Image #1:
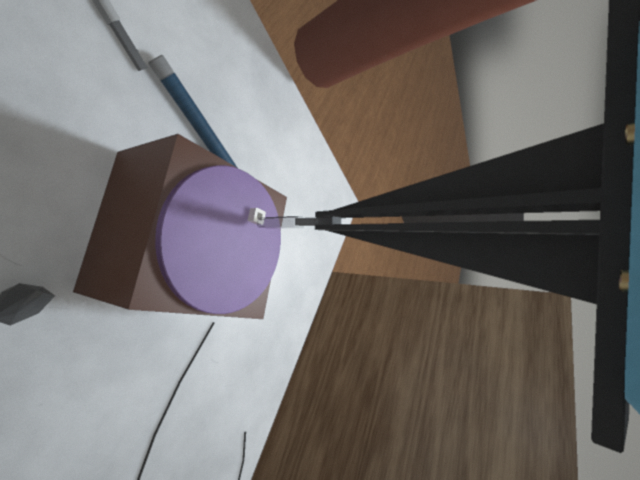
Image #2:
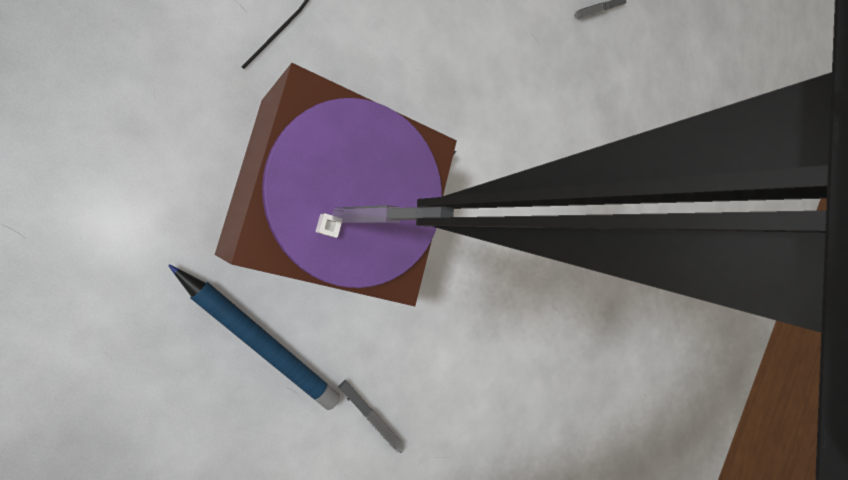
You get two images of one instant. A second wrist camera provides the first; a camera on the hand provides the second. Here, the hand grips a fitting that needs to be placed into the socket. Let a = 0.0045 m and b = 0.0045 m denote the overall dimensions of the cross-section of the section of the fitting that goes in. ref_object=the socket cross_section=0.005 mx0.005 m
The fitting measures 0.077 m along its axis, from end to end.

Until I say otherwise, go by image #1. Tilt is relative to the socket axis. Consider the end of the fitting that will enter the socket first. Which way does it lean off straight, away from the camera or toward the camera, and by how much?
Away from the camera, 13°
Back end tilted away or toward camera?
toward
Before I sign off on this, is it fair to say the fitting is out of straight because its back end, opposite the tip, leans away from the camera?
No
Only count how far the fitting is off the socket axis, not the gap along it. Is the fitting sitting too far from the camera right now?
No
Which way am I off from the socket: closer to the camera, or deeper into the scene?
Closer to the camera.
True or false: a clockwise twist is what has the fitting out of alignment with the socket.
False
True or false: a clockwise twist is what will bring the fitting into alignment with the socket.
True
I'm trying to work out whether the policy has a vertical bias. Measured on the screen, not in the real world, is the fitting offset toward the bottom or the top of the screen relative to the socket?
Bottom
